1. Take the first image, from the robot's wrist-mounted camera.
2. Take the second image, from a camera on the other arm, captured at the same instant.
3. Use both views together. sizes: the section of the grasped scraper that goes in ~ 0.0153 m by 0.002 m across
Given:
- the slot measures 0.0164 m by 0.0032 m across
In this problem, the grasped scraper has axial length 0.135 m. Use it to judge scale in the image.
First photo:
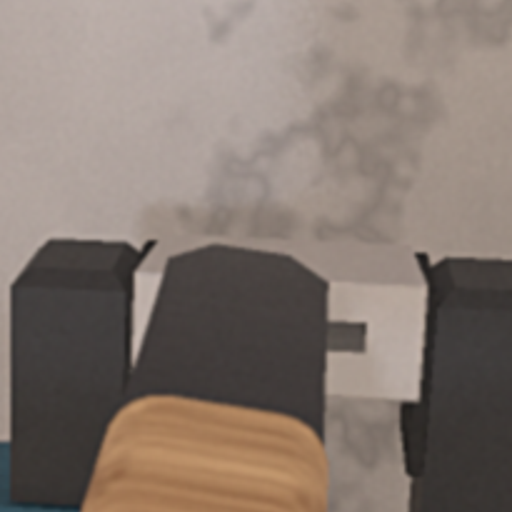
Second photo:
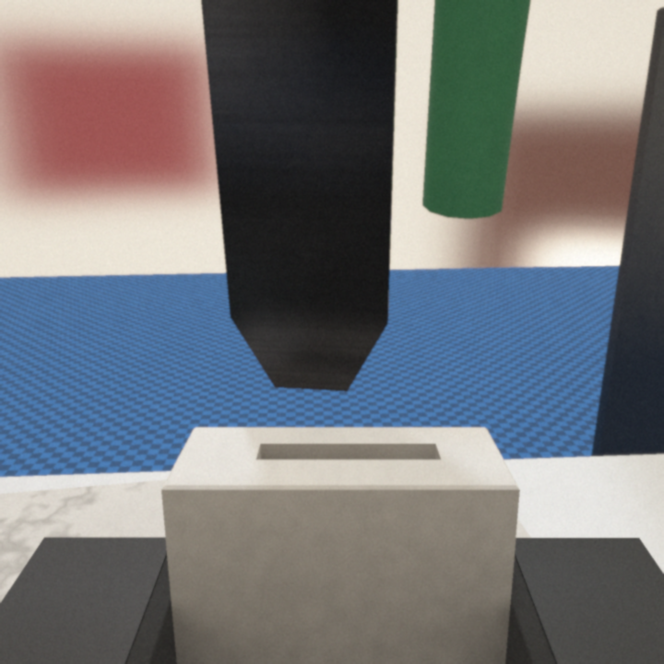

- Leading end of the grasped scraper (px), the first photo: (251, 253)
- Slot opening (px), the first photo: (284, 333)
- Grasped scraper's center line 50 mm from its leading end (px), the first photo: (214, 469)
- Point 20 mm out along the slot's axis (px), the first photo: (279, 373)
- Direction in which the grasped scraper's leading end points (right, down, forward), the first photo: [0.13, -0.39, 0.91]
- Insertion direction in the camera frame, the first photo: [0.12, -0.22, 0.97]
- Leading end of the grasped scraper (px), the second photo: (311, 386)
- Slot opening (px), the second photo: (348, 451)
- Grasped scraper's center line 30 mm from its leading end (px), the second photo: (302, 70)
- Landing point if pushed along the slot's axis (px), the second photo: (312, 414)
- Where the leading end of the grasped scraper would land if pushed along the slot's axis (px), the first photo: (252, 249)
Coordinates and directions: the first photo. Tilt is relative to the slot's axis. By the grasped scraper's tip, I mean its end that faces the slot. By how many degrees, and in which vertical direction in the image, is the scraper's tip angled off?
10° up
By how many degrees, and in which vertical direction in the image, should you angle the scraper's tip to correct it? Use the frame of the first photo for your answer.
10° down
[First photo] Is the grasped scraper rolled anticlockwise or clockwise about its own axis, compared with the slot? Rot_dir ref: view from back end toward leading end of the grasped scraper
Clockwise
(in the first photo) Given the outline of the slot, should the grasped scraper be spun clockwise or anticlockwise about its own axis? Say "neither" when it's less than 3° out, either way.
Anticlockwise
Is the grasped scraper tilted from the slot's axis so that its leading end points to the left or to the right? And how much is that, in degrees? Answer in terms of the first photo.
Right, 1°
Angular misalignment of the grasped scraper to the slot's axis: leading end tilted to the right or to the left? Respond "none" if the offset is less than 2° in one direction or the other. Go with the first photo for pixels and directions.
none
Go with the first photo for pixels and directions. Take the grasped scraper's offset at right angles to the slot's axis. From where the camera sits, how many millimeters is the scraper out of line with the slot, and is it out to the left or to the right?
3.4 mm, to the left
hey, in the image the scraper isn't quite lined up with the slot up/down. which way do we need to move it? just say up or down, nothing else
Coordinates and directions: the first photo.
down
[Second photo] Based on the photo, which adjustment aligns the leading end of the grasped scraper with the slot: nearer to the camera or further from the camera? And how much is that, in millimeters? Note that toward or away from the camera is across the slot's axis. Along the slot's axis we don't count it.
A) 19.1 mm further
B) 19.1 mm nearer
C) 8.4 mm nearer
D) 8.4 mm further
C
